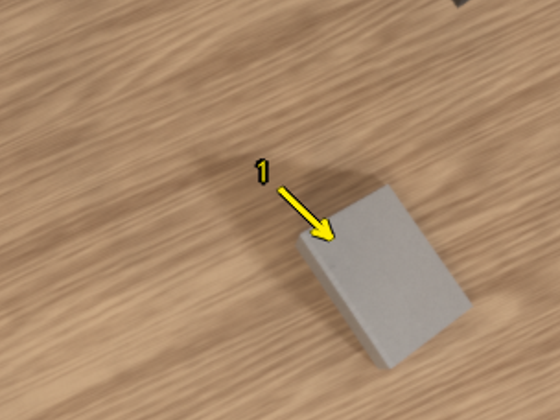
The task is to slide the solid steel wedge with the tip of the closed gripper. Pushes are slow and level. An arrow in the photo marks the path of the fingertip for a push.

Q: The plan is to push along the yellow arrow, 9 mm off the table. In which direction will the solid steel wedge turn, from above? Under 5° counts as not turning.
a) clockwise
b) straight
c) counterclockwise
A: b
